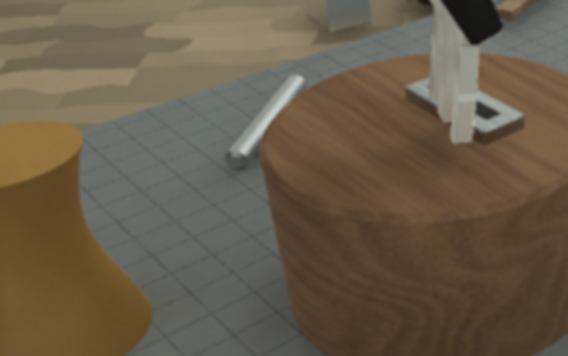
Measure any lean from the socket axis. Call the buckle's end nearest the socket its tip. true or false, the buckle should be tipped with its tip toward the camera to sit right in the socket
true

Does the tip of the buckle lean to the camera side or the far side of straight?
It leans to the far side, by 2°.

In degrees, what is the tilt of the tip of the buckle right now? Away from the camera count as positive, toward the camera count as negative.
+2°

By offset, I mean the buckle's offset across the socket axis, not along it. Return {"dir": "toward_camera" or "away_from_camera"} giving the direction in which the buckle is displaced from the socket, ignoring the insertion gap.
{"dir": "toward_camera"}

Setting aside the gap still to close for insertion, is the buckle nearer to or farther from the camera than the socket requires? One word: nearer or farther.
nearer

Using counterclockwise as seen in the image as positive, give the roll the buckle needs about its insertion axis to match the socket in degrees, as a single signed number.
21

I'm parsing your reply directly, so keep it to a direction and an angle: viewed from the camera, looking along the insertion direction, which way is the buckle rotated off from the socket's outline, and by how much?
clockwise 21°

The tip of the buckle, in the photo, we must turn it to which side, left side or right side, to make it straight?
right

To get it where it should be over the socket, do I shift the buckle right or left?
right

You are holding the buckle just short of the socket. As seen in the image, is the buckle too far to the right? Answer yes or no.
No

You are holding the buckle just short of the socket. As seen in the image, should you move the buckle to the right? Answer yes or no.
Yes
